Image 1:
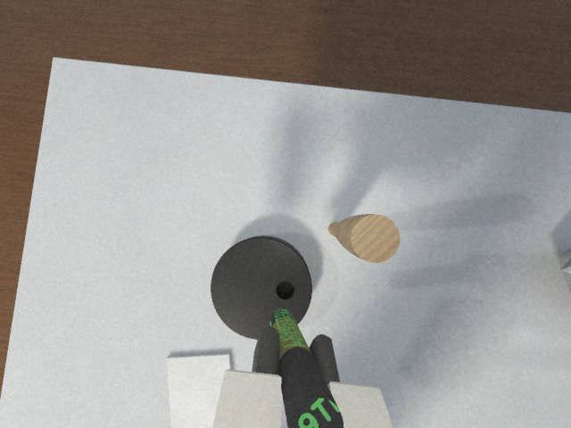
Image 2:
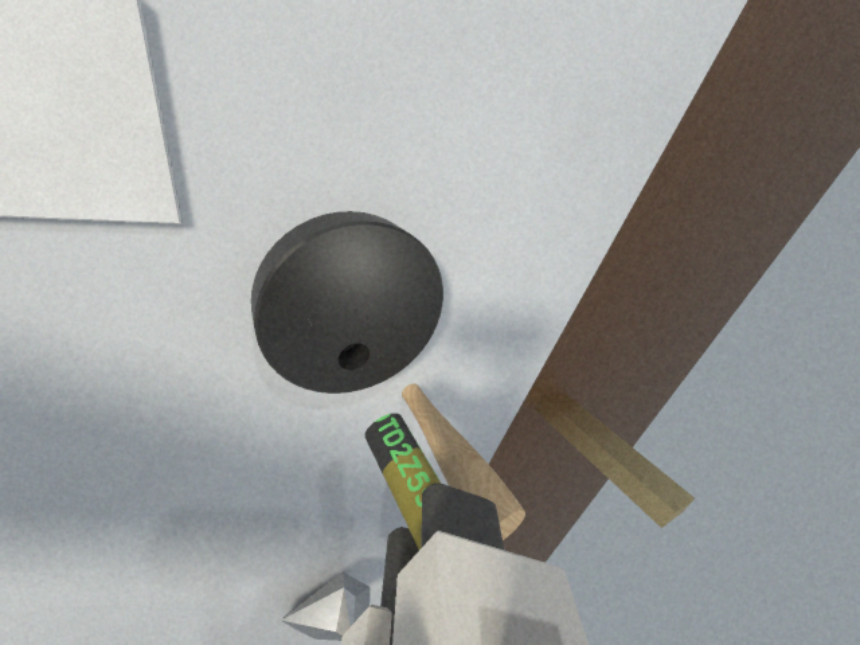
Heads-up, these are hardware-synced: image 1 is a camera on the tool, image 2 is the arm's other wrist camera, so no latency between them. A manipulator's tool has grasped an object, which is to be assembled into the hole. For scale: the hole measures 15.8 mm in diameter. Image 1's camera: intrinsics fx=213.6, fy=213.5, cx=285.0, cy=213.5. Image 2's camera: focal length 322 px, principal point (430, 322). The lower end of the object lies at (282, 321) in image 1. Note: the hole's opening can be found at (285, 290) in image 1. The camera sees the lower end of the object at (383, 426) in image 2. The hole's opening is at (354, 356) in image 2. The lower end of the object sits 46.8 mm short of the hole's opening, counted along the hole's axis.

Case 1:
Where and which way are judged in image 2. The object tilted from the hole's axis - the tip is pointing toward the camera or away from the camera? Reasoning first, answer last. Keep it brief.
Tip at (383, 426)
20 mm back along its center line: (409, 474)
If it were straight, that would be at (406, 470)
The difference has a component of 6.1 px away from the camera
At about 1.56 px/mm, that's 6.1 / 1.56 = 3.9 mm
Its tail end leans asin(3.9 / 20) = 11° that way, so its tip points toward the camera
Answer: toward
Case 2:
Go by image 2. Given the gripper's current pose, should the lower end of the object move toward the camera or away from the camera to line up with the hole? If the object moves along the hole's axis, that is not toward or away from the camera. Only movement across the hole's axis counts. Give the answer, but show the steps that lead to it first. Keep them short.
Image 2: tip at (383, 426), hole at (354, 356)
Image 1: tip at (282, 321), hole at (285, 290)
Let g be the gap along the axis, d the offset away from image 2's camera, and s the offset to the right in image 2
s ≈ -3.1 mm
In image 2 it looks 28.2 mm out along the axis: 0.64 g + 0.77 d + 0.01 s = 28.2
In image 1 it looks 18.4 mm out along the axis: 0.32 g - 0.55 d - 0.77 s = 18.4
Solving: g = 46.6 mm, d = -2.0 mm
Answer: away
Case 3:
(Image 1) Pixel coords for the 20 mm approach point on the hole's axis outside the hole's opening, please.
(284, 299)
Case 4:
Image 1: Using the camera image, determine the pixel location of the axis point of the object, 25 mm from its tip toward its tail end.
(287, 338)
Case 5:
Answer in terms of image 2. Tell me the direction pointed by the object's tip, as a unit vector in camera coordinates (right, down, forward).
[-0.52, -0.61, 0.59]
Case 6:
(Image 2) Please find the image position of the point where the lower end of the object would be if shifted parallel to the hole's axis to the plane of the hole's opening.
(346, 356)
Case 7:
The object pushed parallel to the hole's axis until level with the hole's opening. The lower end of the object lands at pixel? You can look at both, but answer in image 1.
(284, 294)
